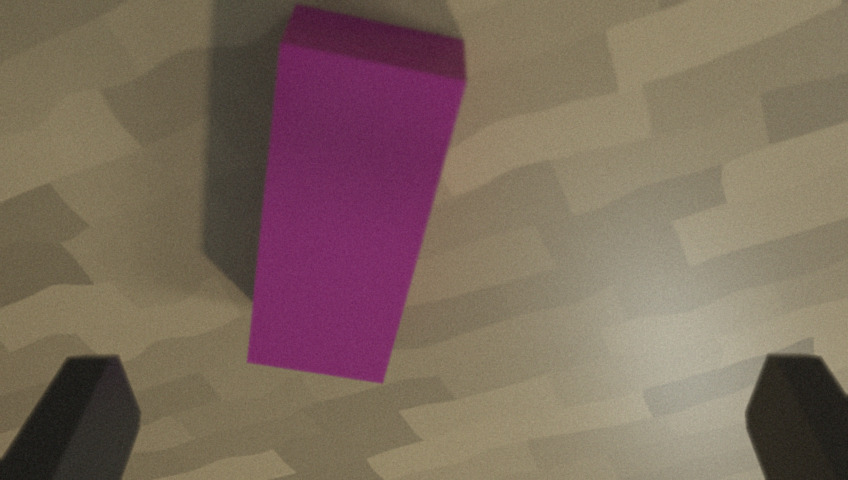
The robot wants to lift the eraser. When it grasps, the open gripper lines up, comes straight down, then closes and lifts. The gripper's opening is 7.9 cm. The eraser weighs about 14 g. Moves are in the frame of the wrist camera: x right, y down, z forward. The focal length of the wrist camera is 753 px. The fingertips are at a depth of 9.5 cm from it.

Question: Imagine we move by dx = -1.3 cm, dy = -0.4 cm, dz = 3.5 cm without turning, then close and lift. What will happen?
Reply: It's held firmly, and lifts cleanly.

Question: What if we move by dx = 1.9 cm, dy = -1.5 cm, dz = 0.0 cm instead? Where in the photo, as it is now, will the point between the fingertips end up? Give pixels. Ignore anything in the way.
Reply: (587, 266)

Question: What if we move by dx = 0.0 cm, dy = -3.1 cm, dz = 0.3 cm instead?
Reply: (439, 139)

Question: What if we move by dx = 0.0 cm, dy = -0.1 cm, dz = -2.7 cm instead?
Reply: (446, 434)

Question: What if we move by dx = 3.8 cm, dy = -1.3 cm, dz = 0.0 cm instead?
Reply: (739, 282)
